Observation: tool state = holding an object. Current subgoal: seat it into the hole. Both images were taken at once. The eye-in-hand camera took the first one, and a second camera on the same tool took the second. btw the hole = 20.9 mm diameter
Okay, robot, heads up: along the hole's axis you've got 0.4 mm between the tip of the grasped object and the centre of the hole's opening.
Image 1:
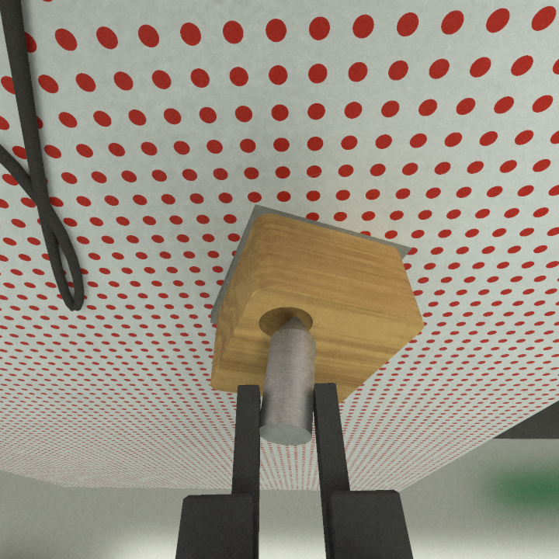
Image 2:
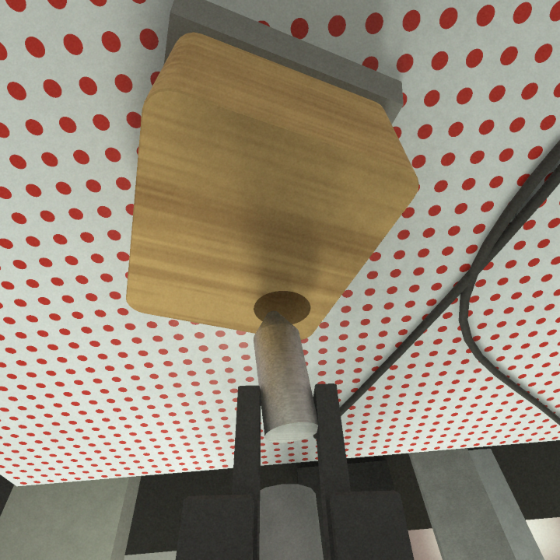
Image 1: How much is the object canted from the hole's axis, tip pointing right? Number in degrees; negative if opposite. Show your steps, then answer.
Tip at (295, 320)
30 mm back along its center line: (288, 394)
If it were straight, that would be at (299, 395)
The difference has a component of 11.4 px left
At about 3.08 px/mm, that's 11.4 / 3.08 = 3.7 mm
Its tail end leans asin(3.7 / 30) = 7° that way, so its tip points right
So: 7
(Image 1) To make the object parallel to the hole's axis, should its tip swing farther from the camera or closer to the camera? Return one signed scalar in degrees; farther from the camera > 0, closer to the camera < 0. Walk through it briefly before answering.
Tip at (295, 320)
30 mm back along its center line: (288, 394)
If it were straight, that would be at (299, 395)
The difference has a component of 1.3 px closer to the camera
At about 1.35 px/mm, that's 1.3 / 1.35 = 1.0 mm
Its tail end leans asin(1.0 / 30) = 2° that way, so its tip points farther from the camera
So: -2
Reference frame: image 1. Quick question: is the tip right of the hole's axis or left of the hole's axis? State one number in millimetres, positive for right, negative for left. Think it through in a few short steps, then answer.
Tip at (295, 320), hole at (285, 323)
Gap along the axis ≈ 0.4 mm
Pushed straight in, it lands at (295, 319)
Its miss has a component of 9.5 px right
Scale that way ≈ 2.61 px/mm
Offset = 9.5 / 2.61 = 3.6 mm
So: 3.6
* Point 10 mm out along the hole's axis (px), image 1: (286, 345)
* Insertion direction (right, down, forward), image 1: [-0.02, -0.74, 0.67]
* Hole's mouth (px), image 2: (282, 309)
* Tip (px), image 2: (272, 314)
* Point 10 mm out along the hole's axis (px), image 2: (282, 332)
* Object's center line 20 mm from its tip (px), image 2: (280, 362)
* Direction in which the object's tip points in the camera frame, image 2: [-0.15, -0.75, 0.64]
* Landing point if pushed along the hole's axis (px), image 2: (272, 313)
